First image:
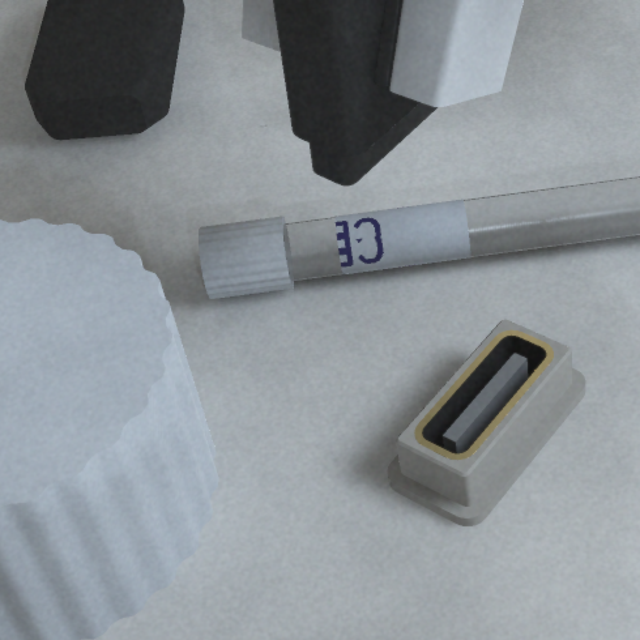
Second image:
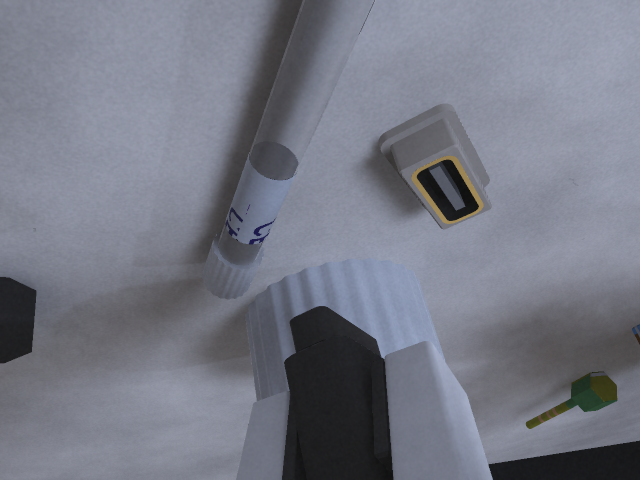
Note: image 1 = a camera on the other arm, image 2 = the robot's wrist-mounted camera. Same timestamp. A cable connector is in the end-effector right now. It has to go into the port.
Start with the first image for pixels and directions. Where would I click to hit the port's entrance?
[485, 392]

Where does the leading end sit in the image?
[378, 136]

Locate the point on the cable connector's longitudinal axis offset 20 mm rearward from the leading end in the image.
[367, 19]

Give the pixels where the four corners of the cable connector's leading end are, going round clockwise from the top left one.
[307, 171], [404, 85], [445, 102], [349, 190]

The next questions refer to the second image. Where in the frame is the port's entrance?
[449, 192]

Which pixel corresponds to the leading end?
[335, 331]

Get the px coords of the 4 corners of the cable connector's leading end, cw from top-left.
[285, 320], [322, 302], [379, 340], [346, 354]

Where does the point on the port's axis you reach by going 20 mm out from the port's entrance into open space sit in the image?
[481, 272]

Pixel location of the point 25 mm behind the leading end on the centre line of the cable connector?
[371, 469]

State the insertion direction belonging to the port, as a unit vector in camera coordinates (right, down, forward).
[-0.19, -0.83, 0.53]

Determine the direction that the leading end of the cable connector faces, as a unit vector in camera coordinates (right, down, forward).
[-0.22, -0.80, 0.55]

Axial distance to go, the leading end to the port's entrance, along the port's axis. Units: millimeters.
26.5 mm

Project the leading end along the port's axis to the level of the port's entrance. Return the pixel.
[309, 215]

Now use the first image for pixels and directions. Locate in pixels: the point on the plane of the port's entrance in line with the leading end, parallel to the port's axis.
[396, 267]

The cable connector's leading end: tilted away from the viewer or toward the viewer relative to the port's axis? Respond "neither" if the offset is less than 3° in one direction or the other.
neither

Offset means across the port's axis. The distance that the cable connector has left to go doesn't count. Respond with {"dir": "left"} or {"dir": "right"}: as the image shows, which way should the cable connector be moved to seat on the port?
{"dir": "right"}

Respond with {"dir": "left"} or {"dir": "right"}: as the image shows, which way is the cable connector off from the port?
{"dir": "left"}

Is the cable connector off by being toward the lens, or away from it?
Away from the lens, 28.5 mm.

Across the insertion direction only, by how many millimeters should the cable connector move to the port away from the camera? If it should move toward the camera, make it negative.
-28.5 mm

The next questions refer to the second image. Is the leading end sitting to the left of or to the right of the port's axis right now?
Left

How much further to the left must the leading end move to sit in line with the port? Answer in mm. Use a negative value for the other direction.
-29.6

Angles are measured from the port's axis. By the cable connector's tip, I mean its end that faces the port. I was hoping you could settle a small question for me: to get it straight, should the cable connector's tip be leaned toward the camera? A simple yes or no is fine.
Yes

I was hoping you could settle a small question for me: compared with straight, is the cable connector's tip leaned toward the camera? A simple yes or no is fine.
No
